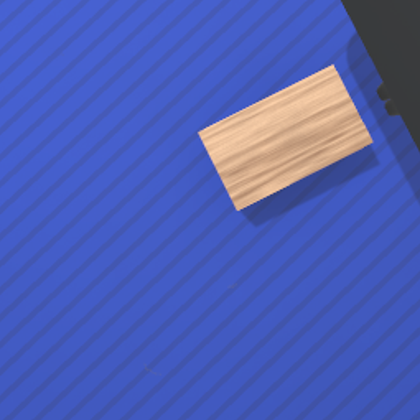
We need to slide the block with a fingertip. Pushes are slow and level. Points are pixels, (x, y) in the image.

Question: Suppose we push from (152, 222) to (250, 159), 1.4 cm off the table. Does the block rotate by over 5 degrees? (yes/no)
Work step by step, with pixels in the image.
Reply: In the image, it goes mostly right.
The center of mass is at (282, 140).
The push's line passes through the center of mass.
Pushing right, through the center of mass, slides it with almost no turn.
Answer: no
